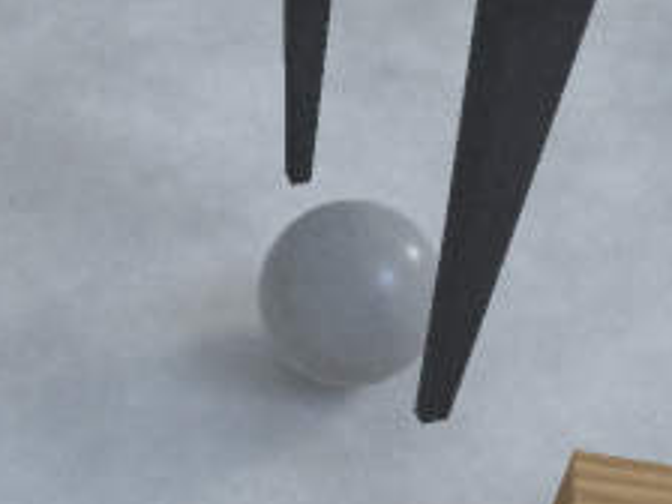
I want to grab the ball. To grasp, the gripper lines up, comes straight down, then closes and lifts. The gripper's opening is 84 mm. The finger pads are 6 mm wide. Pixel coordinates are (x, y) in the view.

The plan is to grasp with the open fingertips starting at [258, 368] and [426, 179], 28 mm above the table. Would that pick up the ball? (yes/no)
yes
